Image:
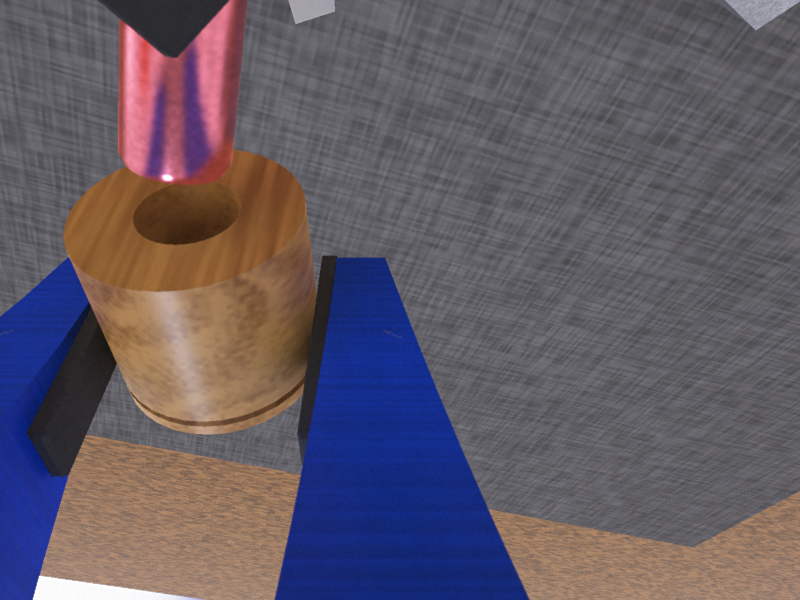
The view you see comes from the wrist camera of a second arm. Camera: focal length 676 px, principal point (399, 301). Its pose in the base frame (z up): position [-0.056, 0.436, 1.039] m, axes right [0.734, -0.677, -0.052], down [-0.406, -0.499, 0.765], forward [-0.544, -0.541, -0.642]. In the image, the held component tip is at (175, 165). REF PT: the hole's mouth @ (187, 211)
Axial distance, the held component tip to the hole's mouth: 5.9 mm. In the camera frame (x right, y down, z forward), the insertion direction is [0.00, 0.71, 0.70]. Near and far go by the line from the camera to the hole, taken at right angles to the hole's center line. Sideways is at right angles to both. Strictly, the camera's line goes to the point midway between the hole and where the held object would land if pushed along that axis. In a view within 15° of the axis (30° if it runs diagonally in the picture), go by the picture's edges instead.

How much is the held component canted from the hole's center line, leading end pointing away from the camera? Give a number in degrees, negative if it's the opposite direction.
-9

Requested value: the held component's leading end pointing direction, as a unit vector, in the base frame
[-0.77, -0.54, 0.34]

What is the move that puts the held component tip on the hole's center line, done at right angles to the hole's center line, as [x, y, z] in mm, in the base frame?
[-0.1, 0.1, -0.2]

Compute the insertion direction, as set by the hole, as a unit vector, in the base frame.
[-0.67, -0.74, 0.10]

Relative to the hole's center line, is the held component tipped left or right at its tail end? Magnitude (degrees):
17° right

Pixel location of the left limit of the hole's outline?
(133, 222)

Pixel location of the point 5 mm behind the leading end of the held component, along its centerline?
(178, 116)

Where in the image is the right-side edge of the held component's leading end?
(225, 168)

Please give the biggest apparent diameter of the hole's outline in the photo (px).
109

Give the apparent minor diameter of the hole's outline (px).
61

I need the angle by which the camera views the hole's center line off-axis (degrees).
55

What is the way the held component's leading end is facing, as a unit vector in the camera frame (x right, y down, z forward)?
[-0.21, 0.84, 0.49]

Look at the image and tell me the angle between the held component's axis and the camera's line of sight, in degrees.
69
